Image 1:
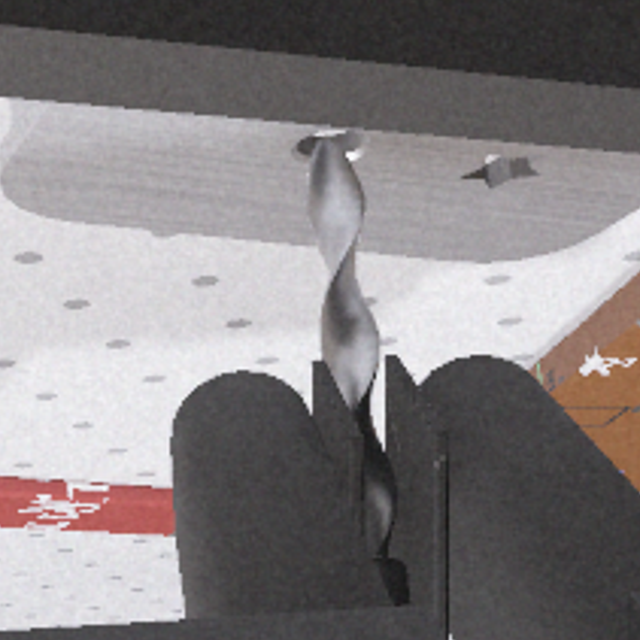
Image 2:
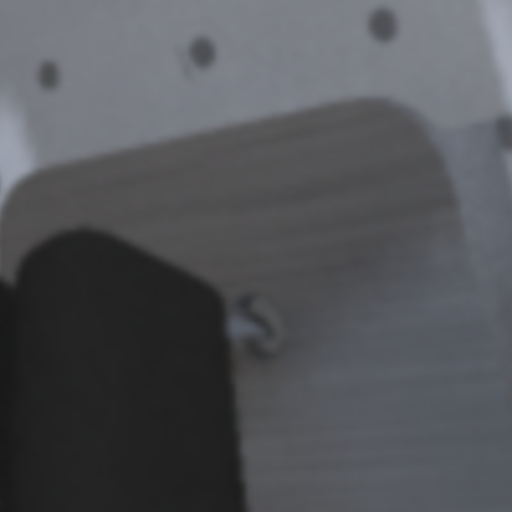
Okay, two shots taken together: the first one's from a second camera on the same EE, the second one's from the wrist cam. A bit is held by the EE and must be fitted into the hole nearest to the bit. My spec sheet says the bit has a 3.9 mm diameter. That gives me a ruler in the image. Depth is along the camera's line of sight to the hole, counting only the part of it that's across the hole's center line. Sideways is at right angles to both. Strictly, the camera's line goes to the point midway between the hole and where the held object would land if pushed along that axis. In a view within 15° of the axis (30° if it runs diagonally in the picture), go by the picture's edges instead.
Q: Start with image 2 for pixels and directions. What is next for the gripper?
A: It's lined up and straight, so push it straight in.
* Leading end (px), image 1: (330, 151)
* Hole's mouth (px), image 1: (331, 148)
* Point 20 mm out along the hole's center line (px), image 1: (361, 437)
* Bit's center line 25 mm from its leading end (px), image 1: (368, 517)
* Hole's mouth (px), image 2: (256, 327)
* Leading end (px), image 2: (254, 324)
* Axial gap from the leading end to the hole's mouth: 0 mm
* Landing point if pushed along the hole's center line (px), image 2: (255, 324)
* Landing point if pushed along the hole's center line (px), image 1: (329, 149)
